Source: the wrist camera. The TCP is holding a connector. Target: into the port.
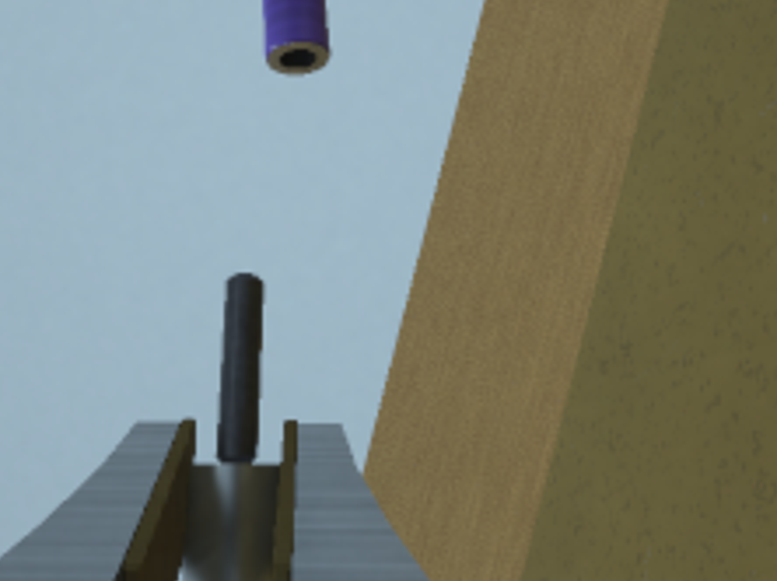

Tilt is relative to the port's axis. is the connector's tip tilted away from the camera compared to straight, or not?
no

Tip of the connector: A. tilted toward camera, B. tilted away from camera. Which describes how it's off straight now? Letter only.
A

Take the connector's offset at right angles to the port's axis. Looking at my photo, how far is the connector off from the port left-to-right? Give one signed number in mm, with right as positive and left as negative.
-7.0 mm

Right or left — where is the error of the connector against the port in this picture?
Left

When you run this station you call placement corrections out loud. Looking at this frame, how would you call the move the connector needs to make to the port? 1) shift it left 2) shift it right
2

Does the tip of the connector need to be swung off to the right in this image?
No.

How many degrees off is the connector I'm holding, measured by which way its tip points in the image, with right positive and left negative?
4.3°
